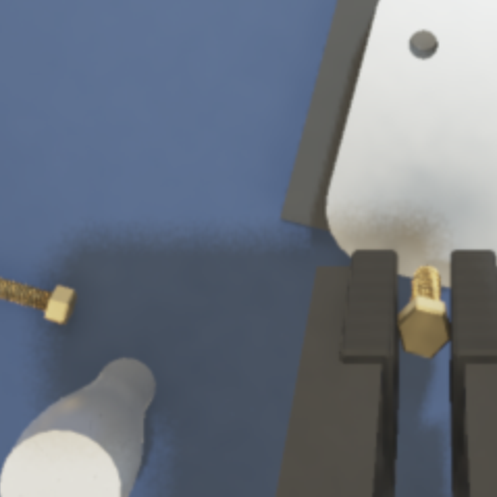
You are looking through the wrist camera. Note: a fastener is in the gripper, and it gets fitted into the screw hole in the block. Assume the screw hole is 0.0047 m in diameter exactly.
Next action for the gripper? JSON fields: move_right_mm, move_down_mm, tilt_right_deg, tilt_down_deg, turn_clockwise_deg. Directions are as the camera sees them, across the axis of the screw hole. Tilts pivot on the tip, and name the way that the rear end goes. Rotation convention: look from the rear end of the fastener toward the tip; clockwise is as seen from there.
{"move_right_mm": -0.6, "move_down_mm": -32.4, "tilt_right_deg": 1, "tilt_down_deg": 1, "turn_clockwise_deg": 0}
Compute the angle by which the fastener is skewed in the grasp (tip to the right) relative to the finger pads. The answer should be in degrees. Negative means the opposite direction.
1
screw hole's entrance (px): (423, 44)
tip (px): (426, 278)
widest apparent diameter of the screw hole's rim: 30 px
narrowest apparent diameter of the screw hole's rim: 30 px
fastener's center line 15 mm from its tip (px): (424, 313)
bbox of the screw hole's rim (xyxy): [408, 29, 438, 59]
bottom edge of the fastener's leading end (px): (426, 292)
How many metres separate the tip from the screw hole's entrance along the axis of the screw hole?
Unclear from nearly end-on: about 0.0040 to 0.0220 m. A look from the side would help.
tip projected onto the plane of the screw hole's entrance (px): (427, 253)
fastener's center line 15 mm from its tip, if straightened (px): (426, 315)
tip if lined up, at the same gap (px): (422, 54)
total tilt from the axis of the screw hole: 1 degree
